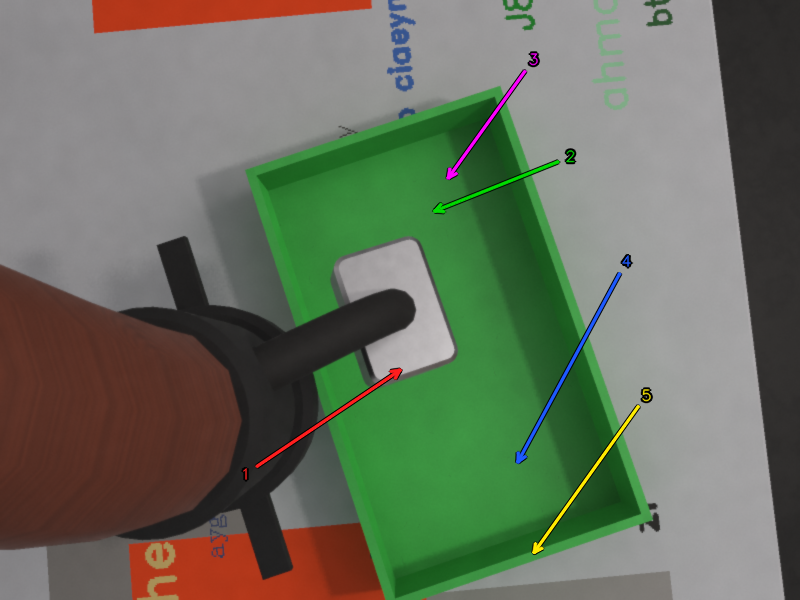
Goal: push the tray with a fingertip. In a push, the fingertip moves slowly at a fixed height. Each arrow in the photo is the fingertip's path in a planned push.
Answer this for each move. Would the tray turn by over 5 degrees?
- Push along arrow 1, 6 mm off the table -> No
